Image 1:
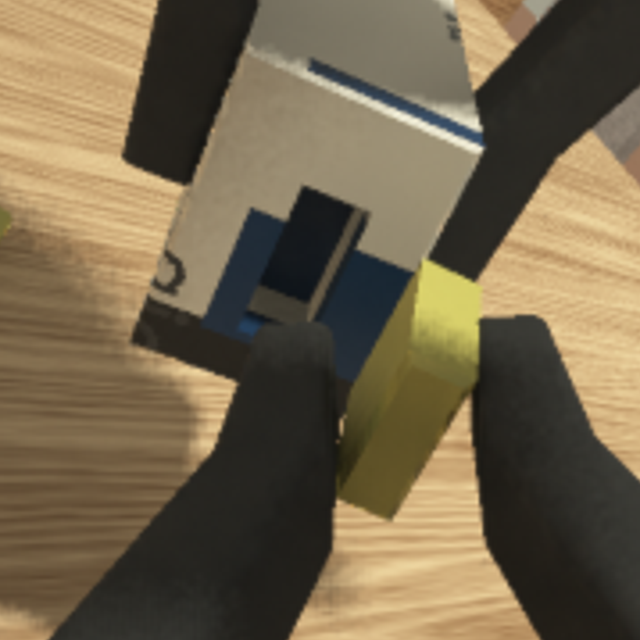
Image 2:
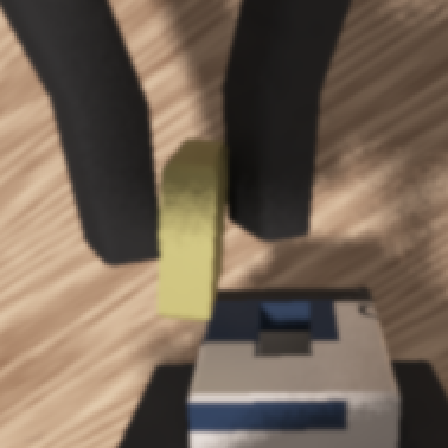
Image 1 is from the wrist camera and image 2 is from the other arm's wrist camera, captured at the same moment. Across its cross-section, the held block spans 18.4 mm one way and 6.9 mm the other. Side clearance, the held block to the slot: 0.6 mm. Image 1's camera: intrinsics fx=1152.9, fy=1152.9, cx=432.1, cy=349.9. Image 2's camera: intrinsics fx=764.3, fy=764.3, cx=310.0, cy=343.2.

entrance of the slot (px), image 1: [303, 272]
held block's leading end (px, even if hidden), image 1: [414, 336]
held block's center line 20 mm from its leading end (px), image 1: [399, 438]
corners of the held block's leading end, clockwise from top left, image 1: [427, 264], [471, 285], [403, 403], [361, 384]
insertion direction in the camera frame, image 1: [-0.04, -0.53, 0.85]
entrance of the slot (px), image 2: [283, 327]
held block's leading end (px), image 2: [192, 297]
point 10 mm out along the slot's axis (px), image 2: [282, 263]
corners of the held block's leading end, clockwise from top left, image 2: [182, 275], [215, 279], [203, 321], [164, 317]
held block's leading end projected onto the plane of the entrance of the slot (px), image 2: [194, 329]
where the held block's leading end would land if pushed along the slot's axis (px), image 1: [413, 312]

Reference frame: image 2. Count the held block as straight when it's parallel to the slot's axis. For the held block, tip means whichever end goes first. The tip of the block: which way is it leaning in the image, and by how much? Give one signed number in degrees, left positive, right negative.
6°

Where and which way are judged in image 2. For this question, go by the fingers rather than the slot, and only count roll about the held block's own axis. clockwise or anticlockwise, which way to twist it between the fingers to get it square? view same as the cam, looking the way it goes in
anticlockwise

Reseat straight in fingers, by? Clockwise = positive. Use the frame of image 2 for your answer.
-27°

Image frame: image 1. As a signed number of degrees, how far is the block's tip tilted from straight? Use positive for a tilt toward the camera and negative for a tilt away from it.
-2°

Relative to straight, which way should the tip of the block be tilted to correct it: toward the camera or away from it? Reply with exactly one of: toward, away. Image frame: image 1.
toward
